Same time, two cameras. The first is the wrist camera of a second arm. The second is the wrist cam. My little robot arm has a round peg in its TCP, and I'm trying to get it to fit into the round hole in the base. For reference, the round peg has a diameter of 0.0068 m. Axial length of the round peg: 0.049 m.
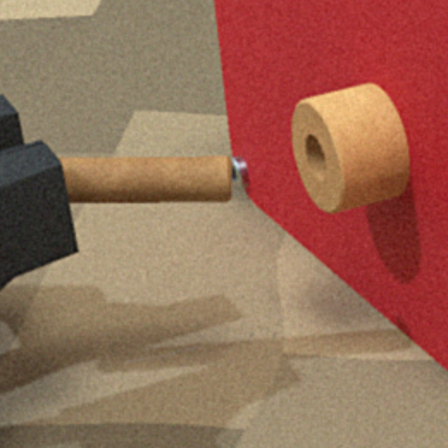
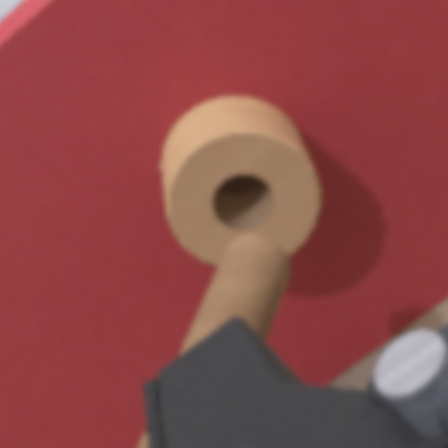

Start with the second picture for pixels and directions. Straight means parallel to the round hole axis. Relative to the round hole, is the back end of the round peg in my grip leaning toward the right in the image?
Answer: No
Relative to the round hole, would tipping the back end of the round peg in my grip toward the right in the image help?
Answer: Yes
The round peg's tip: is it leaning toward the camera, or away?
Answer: toward
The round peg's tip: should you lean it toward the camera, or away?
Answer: away
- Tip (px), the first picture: (231, 179)
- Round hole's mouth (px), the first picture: (315, 157)
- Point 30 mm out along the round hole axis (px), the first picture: (128, 205)
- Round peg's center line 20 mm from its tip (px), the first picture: (96, 180)
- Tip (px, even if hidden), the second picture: (259, 259)
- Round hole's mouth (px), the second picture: (243, 202)
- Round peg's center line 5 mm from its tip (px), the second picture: (246, 289)
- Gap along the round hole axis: 13.7 mm
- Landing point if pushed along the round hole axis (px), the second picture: (243, 202)
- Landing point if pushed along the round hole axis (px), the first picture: (315, 157)
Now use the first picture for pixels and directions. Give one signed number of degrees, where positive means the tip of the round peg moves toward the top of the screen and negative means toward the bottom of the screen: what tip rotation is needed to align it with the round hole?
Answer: 14
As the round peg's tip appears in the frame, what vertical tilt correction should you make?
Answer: Tip tilted up
